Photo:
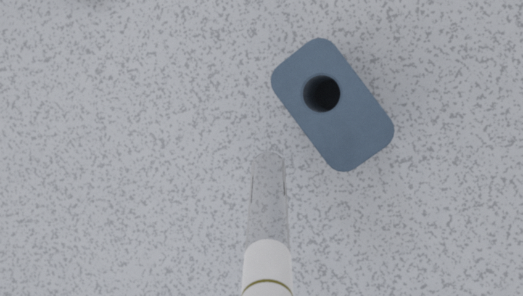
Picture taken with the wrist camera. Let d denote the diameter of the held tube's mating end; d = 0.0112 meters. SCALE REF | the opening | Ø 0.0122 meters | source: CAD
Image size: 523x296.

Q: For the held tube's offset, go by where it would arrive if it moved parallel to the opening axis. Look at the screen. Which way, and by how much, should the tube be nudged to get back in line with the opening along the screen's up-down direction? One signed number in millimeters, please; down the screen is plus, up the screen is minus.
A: -23.7 mm

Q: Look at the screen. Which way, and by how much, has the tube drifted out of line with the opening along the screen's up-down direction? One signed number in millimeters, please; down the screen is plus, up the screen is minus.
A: +23.7 mm

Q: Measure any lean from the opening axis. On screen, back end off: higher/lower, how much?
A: Lower, 19°

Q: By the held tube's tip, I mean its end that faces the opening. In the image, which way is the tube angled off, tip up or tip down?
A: Tip up

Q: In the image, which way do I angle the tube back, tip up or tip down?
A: Tip down

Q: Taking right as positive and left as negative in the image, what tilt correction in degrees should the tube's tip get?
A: 10°

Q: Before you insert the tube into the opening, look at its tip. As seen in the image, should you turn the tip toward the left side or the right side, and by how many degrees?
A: The right side, 10 degrees

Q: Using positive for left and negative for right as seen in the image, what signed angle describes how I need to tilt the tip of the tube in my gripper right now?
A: -10°

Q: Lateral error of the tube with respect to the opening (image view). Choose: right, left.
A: Left
